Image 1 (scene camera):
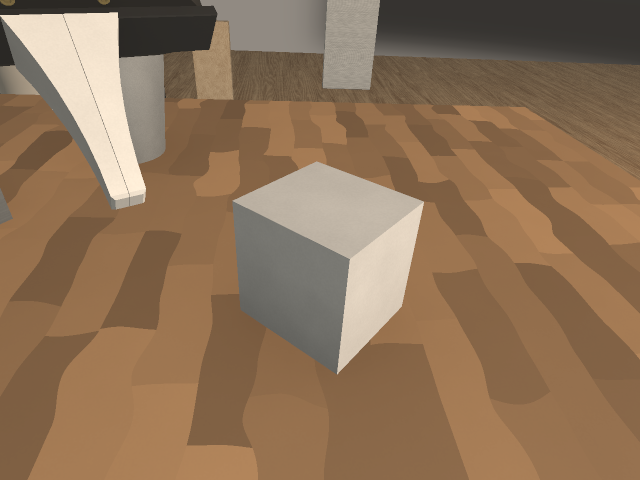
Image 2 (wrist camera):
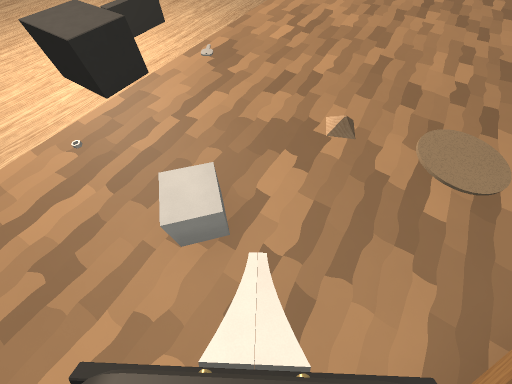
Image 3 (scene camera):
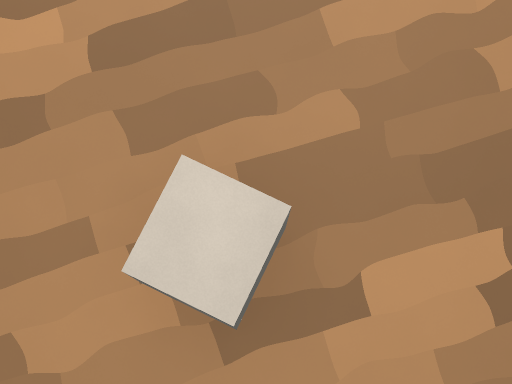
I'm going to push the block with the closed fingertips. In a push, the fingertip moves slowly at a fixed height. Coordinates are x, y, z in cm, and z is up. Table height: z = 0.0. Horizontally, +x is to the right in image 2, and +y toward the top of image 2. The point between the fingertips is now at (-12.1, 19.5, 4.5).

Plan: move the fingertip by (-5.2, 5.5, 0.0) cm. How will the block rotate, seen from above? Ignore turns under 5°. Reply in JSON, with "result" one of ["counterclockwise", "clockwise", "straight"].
{"result": "counterclockwise"}

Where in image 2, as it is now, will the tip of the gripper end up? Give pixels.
(198, 194)

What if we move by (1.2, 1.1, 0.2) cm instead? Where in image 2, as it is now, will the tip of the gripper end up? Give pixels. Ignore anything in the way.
(273, 242)

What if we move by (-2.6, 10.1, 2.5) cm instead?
(228, 136)

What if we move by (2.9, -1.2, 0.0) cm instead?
(297, 274)
